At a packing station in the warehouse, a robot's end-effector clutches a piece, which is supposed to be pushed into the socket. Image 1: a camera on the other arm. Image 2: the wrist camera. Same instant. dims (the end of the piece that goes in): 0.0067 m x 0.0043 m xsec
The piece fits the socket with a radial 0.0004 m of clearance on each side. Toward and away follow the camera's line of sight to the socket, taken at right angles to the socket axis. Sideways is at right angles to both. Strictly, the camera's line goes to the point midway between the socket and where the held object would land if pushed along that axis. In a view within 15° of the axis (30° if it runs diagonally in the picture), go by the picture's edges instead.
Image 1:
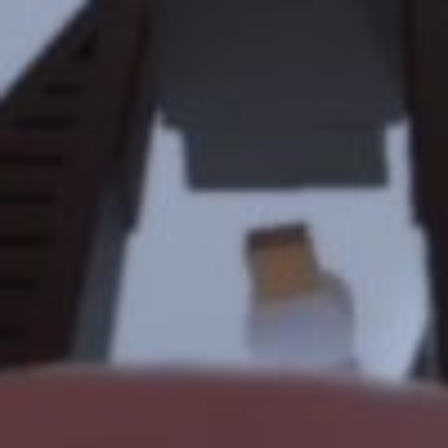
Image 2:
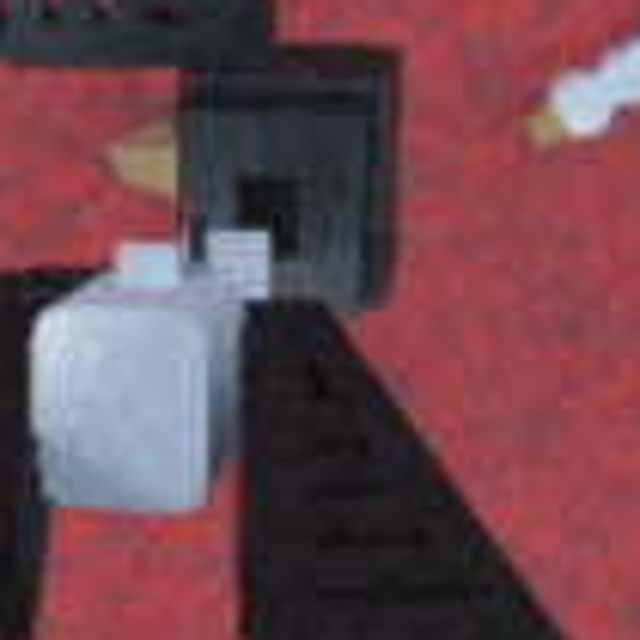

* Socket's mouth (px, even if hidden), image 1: [291, 148]
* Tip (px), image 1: [274, 236]
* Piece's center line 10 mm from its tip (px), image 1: [296, 311]
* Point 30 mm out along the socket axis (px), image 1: [307, 379]
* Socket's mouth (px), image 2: [267, 217]
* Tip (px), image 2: [247, 279]
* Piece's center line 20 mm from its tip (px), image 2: [205, 322]
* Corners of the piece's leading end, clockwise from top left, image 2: [223, 239], [273, 241], [271, 319], [222, 316]
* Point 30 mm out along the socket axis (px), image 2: [206, 334]
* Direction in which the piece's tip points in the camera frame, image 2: [0.13, -0.08, 0.99]
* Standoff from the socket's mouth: 10.5 mm
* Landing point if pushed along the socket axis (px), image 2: [266, 241]
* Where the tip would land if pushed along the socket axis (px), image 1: [268, 149]
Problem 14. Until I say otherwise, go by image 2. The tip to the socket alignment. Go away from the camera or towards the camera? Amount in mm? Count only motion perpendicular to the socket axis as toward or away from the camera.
2.1 mm towards
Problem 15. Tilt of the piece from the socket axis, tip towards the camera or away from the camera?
Away
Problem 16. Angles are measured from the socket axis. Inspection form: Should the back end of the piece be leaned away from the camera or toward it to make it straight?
The back end should be leaned 9° away from the camera.
